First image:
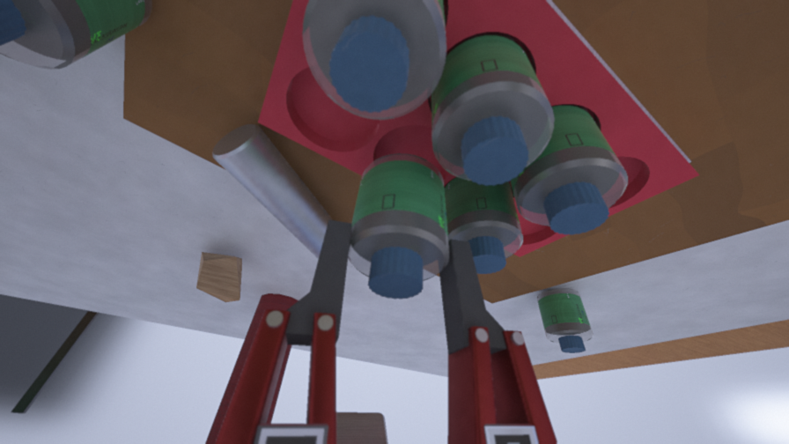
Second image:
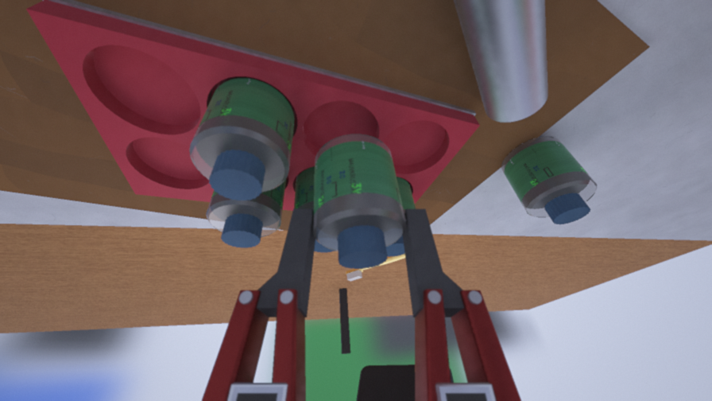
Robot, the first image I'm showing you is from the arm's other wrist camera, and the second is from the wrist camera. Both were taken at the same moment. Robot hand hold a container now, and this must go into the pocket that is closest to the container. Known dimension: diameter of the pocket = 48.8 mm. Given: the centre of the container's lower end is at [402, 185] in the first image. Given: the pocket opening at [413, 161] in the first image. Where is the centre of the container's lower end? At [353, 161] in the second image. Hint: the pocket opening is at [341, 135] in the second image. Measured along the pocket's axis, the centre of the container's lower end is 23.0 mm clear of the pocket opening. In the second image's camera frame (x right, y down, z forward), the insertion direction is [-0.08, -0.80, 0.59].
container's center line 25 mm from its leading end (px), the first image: [399, 220]
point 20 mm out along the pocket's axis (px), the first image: [412, 184]
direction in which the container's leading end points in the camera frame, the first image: [0.06, -0.76, 0.65]
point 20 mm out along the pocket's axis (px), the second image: [343, 157]
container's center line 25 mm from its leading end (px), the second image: [356, 196]
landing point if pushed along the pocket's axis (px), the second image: [350, 135]
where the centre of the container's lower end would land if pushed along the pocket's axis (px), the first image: [404, 158]
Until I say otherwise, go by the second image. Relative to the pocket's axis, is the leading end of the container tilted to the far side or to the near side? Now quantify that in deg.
3° to the near side
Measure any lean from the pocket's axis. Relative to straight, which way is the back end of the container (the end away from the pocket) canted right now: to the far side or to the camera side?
Far side
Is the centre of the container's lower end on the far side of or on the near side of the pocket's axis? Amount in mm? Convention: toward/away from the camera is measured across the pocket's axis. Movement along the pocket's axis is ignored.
0.7 mm to the far side
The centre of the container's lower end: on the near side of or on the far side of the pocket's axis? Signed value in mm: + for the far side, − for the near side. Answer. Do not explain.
0.7
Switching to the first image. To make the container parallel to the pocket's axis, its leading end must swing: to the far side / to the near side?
near side
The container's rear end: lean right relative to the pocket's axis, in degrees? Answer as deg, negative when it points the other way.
1
